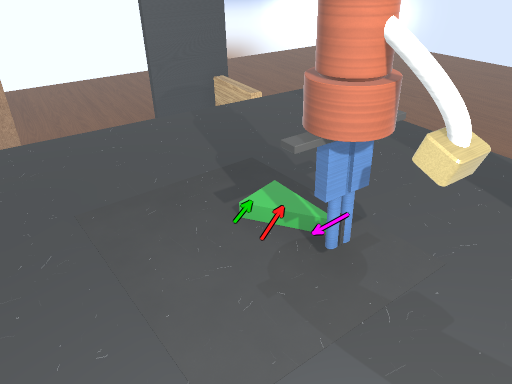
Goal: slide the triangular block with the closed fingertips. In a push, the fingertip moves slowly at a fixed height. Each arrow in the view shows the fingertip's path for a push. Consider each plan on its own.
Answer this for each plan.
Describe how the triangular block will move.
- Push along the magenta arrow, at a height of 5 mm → It slides, and turns clockwise by about 30° (seen from above).
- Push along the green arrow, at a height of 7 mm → It slides, and turns clockwise by about 35° (seen from above).
